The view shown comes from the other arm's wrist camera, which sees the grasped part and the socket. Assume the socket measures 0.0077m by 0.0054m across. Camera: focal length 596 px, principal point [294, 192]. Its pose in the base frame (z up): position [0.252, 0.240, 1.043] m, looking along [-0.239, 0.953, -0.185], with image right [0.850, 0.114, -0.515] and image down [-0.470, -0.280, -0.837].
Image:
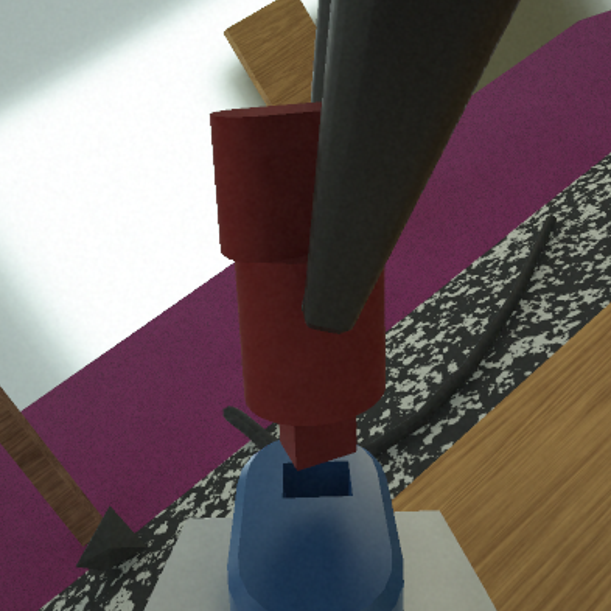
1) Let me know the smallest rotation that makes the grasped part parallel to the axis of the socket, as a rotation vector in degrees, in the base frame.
[2, 1, -1]
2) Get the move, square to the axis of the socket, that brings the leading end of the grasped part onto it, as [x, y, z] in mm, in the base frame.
[-0.4, 1.5, 0.2]
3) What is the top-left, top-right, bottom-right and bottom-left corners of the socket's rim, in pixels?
[283, 463], [348, 460], [352, 496], [282, 498]
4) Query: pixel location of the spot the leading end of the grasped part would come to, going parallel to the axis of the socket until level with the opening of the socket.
[319, 489]
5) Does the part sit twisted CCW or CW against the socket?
It sits twisted 22° CCW.
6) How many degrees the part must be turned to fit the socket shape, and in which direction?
22° clockwise
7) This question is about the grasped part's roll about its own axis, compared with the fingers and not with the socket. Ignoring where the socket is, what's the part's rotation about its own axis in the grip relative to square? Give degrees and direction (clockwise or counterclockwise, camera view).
22° counterclockwise
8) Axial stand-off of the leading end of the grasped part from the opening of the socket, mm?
5.3 mm
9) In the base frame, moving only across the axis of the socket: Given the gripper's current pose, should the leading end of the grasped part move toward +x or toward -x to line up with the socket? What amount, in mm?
0.4 mm -x
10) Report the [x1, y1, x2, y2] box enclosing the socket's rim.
[282, 460, 352, 498]
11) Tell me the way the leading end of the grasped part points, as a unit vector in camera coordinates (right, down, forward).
[0.05, 0.97, 0.24]
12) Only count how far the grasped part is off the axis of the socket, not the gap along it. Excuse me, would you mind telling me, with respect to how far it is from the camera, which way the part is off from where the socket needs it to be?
Too near the camera
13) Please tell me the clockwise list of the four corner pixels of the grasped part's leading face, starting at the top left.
[280, 445], [337, 428], [357, 452], [296, 472]
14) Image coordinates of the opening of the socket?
[316, 478]
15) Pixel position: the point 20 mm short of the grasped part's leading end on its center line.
[311, 275]
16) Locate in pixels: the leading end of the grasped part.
[318, 449]
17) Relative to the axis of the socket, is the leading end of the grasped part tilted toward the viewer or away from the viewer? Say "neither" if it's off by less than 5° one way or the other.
neither
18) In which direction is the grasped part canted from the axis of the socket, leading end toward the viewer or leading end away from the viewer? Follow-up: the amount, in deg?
2° toward
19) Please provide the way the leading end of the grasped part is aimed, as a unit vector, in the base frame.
[-0.47, -0.04, -0.88]
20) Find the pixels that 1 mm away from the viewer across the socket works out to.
6.5
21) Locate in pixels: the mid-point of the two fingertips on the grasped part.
[320, 281]
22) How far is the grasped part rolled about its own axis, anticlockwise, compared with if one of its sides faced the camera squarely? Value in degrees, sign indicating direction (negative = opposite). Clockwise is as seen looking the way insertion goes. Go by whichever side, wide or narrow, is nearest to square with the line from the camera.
23
